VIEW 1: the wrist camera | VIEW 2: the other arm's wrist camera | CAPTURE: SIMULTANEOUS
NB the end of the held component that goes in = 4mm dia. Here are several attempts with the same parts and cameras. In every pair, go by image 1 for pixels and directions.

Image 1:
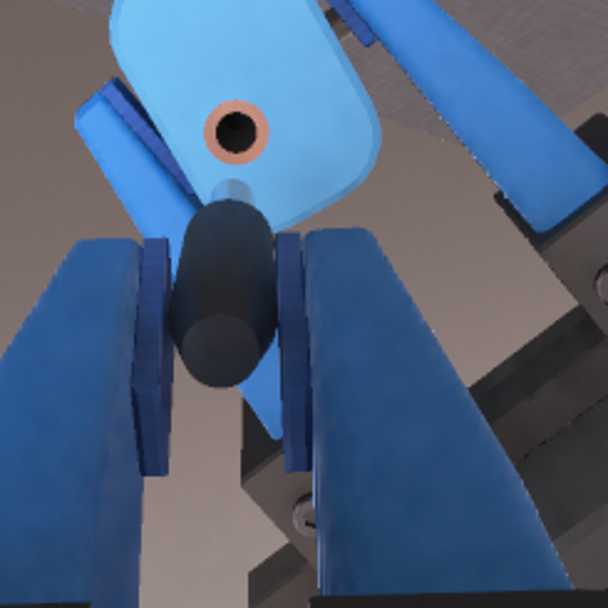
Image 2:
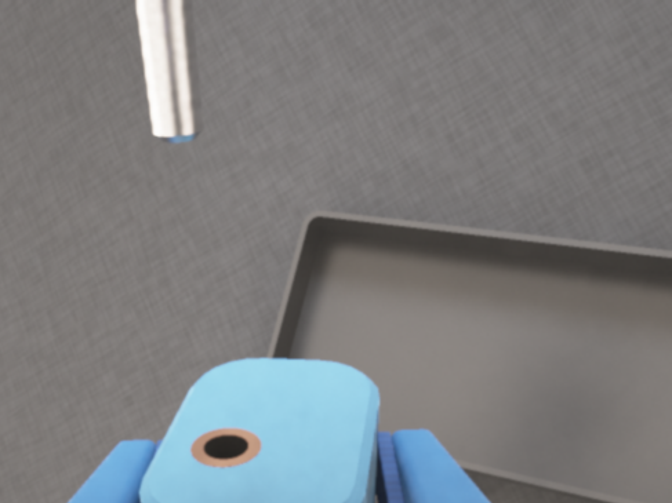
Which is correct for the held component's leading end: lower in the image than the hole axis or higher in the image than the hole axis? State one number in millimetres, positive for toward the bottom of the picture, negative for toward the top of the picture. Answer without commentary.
1.7
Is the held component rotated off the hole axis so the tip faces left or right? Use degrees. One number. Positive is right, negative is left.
0

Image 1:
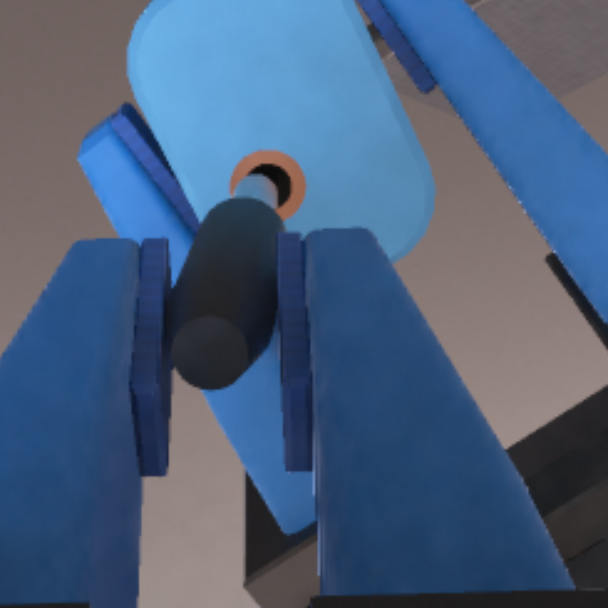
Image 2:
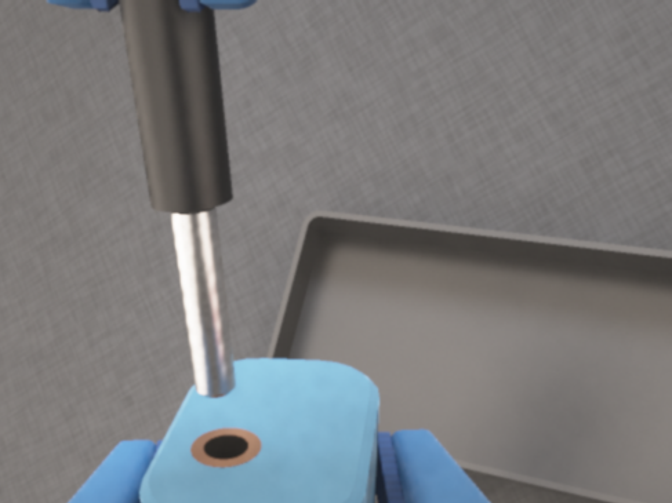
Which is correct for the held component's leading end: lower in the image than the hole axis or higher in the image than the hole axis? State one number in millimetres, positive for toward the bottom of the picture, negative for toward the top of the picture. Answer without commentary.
-0.6
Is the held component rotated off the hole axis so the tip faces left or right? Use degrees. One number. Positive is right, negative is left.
4
